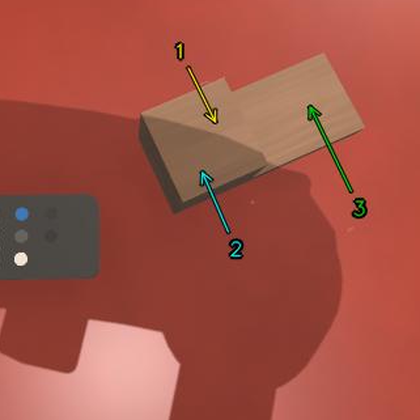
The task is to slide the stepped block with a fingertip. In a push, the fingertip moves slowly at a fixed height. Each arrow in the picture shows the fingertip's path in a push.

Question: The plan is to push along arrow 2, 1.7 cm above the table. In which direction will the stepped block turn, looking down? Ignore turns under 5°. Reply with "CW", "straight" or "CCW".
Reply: CW
